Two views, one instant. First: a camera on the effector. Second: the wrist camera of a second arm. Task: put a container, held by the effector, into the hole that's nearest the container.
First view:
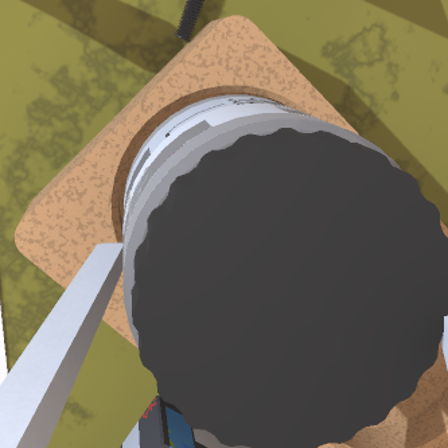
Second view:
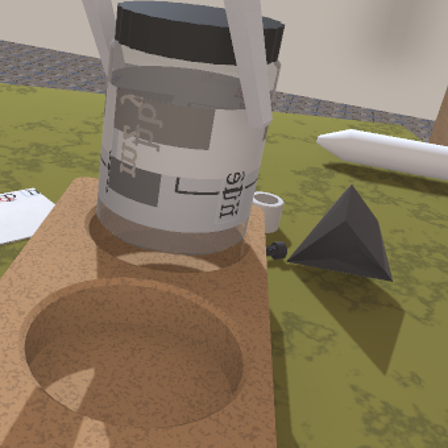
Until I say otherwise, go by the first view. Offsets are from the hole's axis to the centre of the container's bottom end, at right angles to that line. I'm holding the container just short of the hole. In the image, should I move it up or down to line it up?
down

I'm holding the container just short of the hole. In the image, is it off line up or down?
up

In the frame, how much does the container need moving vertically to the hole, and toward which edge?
1.3 mm, toward the bottom edge
